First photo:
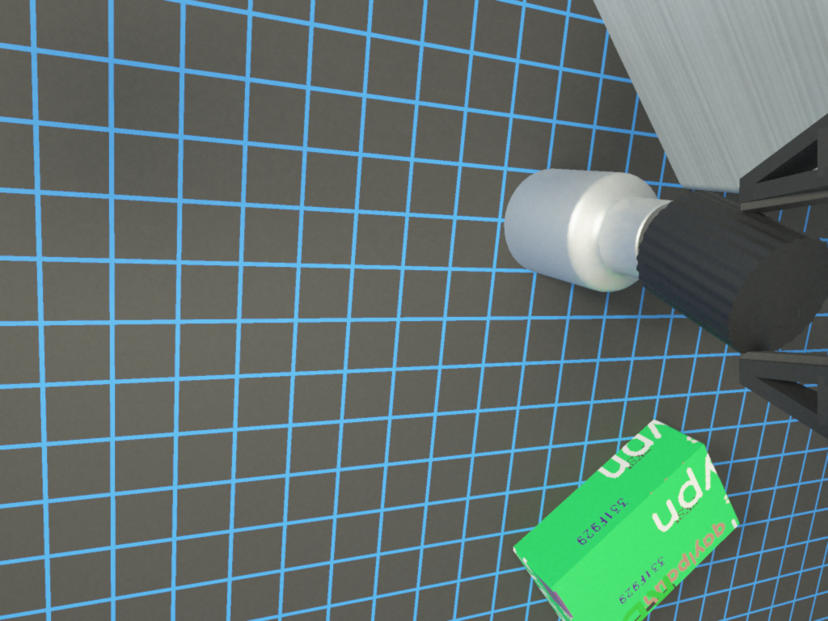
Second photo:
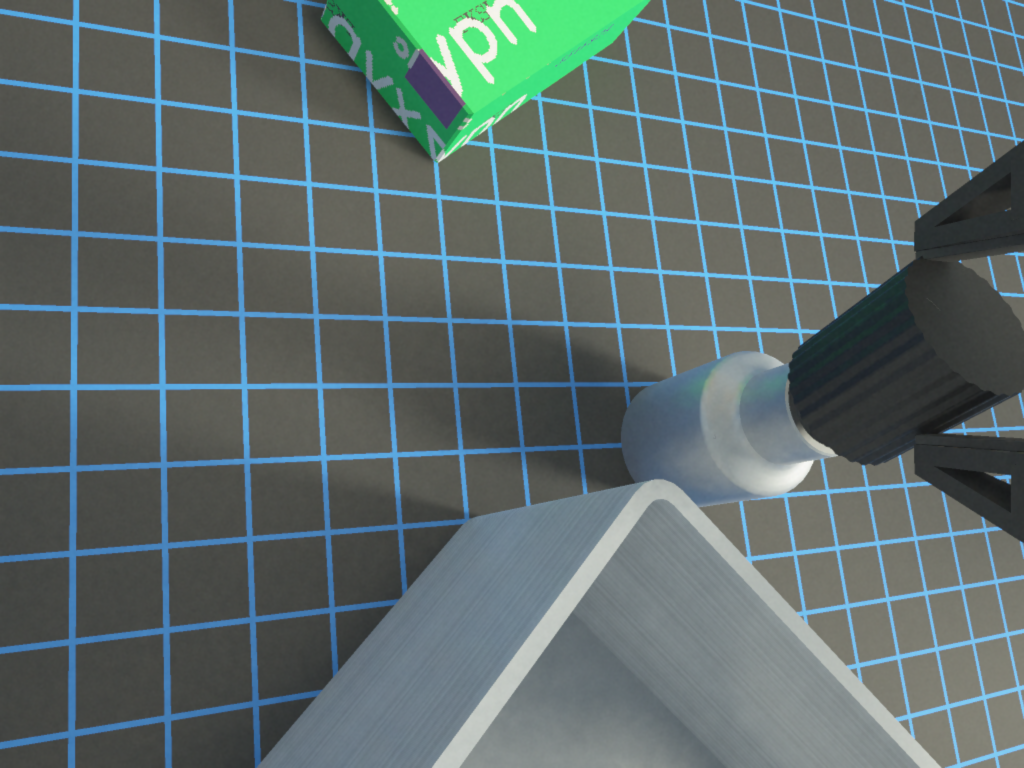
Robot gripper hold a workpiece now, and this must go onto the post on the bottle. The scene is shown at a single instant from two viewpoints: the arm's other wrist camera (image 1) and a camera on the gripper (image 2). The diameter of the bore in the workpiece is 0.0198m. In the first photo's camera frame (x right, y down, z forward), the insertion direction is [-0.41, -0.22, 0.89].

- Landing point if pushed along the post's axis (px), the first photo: [669, 242]
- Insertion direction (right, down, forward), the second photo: [-0.42, 0.22, 0.88]
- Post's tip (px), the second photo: [826, 404]
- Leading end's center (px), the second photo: [845, 400]
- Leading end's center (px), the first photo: [684, 245]

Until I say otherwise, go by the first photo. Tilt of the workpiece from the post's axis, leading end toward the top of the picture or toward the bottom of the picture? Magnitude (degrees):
15° up

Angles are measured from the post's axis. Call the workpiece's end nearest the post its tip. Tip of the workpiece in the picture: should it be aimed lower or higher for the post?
lower
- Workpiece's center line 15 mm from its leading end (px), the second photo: [913, 357]
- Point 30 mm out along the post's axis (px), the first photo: [794, 265]
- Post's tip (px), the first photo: [669, 243]
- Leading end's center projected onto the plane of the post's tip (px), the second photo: [826, 405]
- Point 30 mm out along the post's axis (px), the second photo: [983, 363]

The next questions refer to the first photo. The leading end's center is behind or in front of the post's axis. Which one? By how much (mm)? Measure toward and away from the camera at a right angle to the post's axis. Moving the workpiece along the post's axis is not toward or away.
0.0 mm

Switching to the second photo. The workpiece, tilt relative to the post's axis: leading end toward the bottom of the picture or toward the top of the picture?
Down

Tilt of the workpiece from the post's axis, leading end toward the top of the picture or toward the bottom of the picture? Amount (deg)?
14° down
